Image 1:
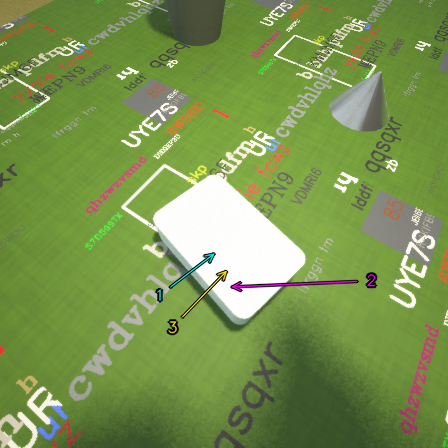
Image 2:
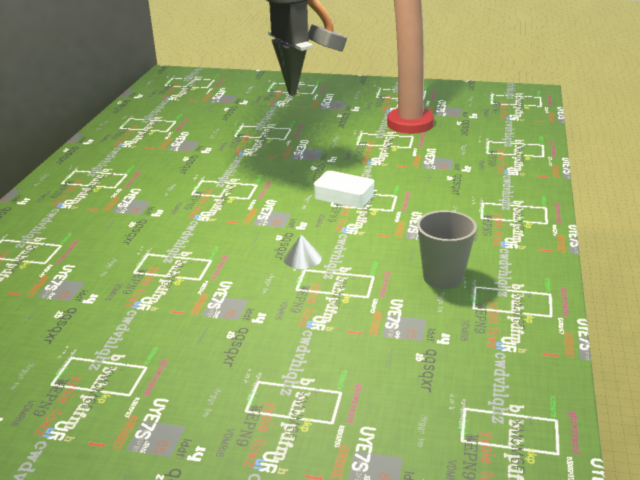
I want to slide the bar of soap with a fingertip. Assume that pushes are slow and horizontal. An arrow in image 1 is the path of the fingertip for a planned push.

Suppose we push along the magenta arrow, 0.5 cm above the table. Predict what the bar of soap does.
It slides, and turns clockwise by about 25° (seen from above).

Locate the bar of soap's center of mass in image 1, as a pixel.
(226, 245)
